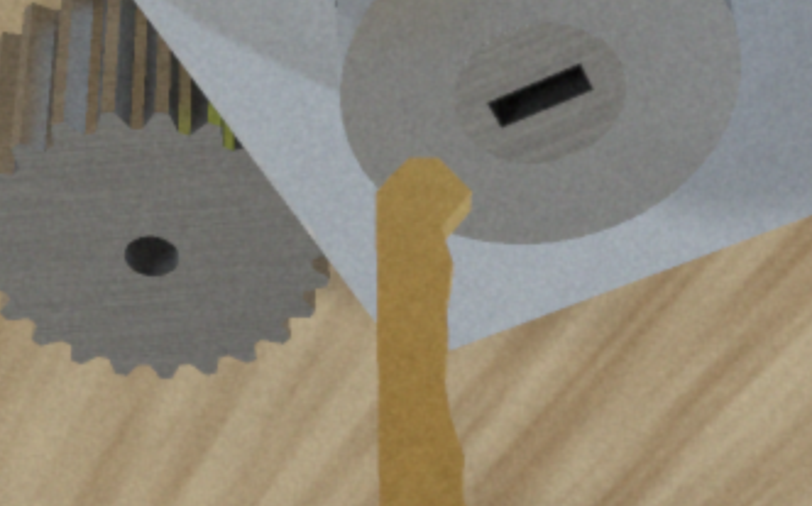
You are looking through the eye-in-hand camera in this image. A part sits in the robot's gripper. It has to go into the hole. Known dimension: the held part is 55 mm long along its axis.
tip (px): (423, 167)
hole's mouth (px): (540, 95)
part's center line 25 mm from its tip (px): (430, 469)
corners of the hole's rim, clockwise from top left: (486, 102), (580, 62), (594, 89), (501, 128)
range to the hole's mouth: 14.0 cm
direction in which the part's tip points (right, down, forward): [-0.02, -0.91, 0.40]
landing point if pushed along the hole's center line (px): (417, 85)
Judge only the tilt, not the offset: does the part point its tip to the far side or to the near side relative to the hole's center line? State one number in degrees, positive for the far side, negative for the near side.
-7
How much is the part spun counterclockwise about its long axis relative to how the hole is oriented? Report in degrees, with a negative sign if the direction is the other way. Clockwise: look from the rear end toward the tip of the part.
-26
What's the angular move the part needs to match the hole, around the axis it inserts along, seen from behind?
26 degrees counterclockwise
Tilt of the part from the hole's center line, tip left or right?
right
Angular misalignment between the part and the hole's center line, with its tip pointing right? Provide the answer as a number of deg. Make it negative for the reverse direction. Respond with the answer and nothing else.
2
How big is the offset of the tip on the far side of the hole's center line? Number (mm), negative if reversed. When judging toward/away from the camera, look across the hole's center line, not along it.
-2.2
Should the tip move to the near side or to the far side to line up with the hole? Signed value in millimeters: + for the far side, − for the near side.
2.2
